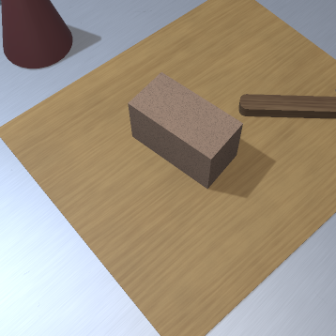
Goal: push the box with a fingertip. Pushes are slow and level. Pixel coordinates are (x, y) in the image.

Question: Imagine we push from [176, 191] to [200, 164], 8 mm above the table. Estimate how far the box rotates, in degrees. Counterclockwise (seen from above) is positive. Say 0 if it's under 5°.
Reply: 14
